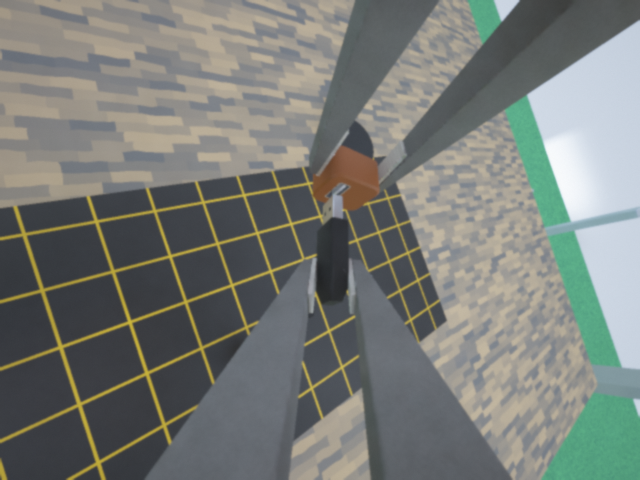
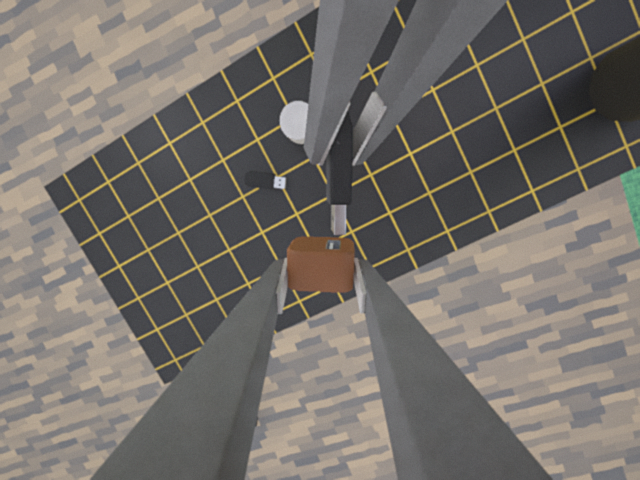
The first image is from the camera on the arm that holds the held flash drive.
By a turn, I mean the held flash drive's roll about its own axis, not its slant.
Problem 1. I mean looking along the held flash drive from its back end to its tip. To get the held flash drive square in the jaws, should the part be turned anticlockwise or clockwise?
Anticlockwise
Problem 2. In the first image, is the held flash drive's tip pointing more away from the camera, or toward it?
Away
